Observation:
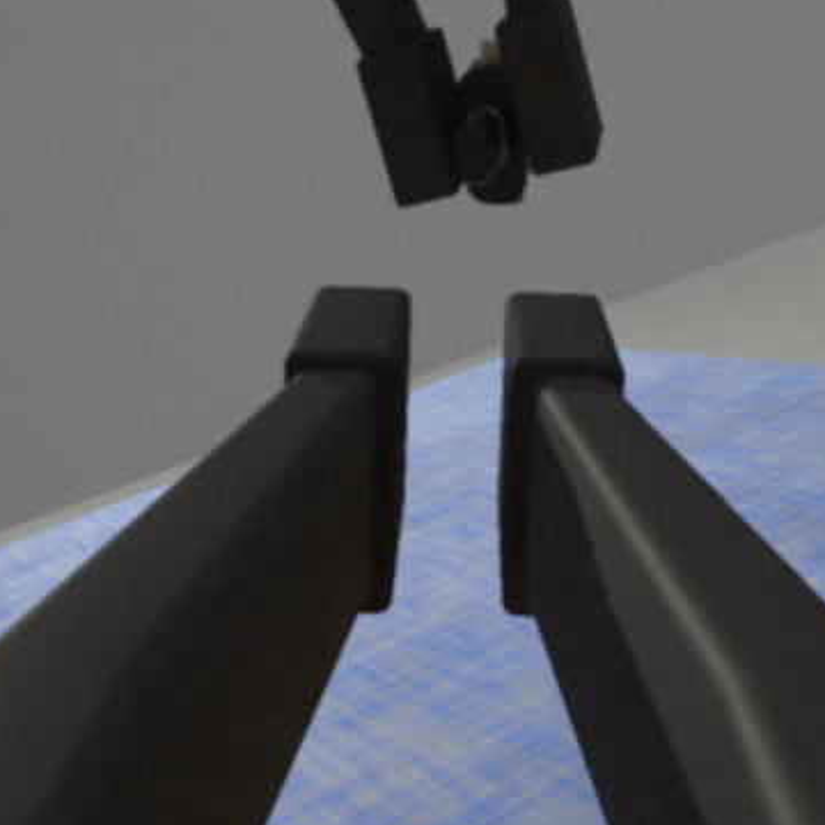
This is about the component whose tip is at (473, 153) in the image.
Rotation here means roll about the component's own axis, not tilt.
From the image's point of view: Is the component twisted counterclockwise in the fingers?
no

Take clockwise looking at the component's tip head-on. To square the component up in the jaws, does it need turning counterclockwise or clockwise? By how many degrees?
counterclockwise, 10 degrees

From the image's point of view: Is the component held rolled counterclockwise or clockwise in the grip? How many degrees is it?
clockwise, 10 degrees
